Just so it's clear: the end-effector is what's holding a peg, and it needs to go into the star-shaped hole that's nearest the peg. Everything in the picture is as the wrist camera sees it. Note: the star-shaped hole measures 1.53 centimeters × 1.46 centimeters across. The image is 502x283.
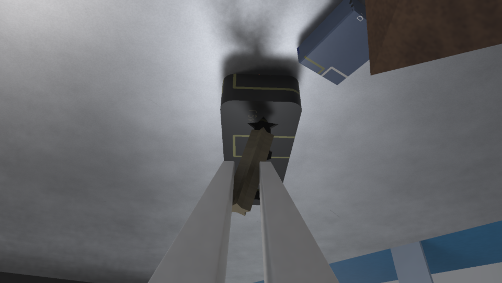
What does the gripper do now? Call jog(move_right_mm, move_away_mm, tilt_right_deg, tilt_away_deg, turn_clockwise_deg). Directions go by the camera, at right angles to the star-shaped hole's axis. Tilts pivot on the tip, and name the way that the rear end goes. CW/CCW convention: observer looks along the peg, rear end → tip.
jog(-0.1, 3.6, 16, 1, 1)
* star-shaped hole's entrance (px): [262, 126]
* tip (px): [262, 134]
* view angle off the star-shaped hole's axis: 52°
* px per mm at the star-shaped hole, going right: 1.8
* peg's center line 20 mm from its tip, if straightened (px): [263, 166]
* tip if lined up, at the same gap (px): [262, 138]
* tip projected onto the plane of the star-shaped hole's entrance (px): [262, 122]
